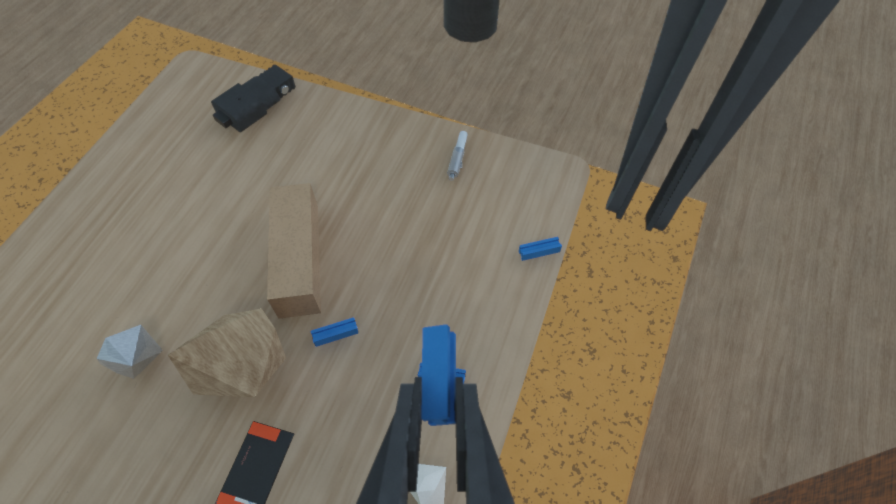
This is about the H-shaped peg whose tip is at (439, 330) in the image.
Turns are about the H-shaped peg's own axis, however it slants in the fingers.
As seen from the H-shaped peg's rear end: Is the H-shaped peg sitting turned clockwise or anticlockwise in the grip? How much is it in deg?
anticlockwise, 19 deg

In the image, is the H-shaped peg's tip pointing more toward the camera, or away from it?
away

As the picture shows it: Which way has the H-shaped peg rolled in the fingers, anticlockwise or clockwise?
anticlockwise

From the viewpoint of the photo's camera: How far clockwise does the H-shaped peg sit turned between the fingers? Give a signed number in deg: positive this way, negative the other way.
-19

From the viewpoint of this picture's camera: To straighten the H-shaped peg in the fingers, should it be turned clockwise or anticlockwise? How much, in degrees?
clockwise, 19 deg
